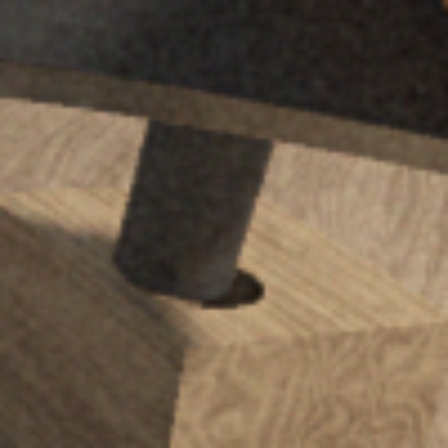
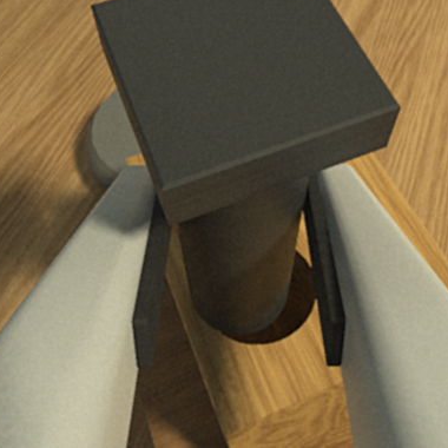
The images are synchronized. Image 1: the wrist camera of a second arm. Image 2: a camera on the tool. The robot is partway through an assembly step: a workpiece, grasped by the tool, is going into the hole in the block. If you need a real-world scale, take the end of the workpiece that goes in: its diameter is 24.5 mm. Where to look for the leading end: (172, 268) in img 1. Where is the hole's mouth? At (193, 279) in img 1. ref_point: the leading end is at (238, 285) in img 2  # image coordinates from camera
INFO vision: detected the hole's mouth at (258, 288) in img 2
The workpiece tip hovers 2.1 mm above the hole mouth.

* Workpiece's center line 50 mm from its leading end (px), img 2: (238, 191)
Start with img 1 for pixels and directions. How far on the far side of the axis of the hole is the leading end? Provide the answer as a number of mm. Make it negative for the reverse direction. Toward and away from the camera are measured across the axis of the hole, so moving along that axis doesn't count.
-1.1
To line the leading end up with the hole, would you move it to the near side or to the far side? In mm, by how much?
Far side, 1.1 mm
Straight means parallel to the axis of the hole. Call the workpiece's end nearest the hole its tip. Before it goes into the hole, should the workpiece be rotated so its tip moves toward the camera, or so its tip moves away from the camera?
It should be rotated so its tip moves toward the camera.
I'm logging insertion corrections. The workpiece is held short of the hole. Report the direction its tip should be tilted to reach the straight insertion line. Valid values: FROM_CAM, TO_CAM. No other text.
TO_CAM
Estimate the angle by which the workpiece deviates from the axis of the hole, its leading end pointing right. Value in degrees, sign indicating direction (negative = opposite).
-6
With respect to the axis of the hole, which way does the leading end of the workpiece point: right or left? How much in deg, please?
Left, 6°
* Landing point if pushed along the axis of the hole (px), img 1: (170, 278)
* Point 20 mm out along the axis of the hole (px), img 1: (208, 187)
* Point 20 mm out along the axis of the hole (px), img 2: (253, 247)
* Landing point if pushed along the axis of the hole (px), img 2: (239, 289)
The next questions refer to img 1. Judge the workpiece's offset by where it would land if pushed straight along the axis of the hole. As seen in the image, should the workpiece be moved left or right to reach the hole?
Right
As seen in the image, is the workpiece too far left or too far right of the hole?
Too far left
